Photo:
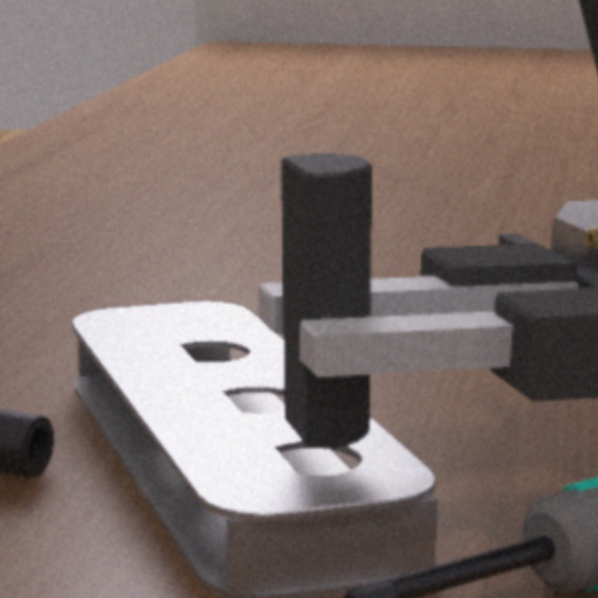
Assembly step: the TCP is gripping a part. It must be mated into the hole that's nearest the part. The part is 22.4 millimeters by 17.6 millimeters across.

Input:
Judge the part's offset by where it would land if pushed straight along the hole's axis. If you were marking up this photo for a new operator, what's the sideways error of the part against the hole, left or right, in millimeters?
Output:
Right, 2 mm
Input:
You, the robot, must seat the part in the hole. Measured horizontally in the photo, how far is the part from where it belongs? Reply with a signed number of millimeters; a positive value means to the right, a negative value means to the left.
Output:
+2 mm
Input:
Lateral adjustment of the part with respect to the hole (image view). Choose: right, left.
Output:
Left
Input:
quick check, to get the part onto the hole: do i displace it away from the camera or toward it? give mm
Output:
away from the camera, 4 mm
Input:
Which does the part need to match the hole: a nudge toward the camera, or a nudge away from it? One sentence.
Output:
It needs a nudge away from the camera.
